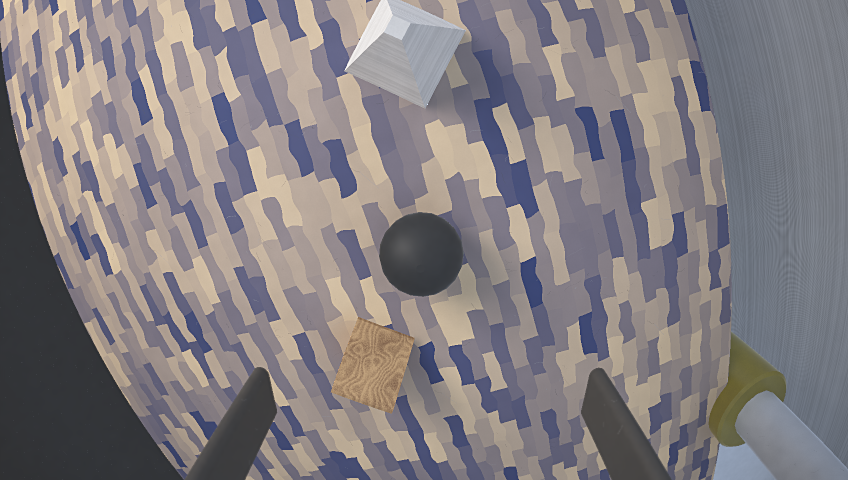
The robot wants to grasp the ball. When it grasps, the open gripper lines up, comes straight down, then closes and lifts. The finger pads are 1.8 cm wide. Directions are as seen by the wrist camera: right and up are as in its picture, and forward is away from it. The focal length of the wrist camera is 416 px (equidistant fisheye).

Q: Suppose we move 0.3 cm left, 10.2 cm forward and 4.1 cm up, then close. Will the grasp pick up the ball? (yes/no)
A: no
